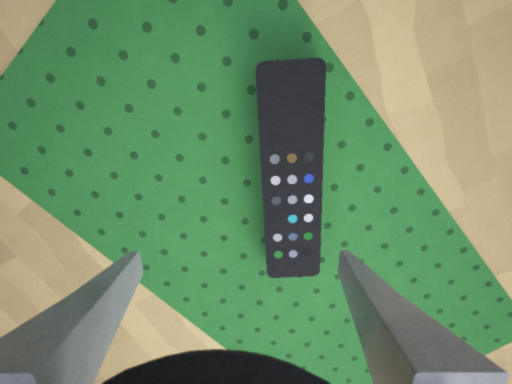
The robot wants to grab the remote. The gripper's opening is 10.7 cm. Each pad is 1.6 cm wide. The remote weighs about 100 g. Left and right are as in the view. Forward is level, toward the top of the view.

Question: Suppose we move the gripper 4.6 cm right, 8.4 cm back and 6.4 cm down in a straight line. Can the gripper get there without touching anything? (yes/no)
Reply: yes
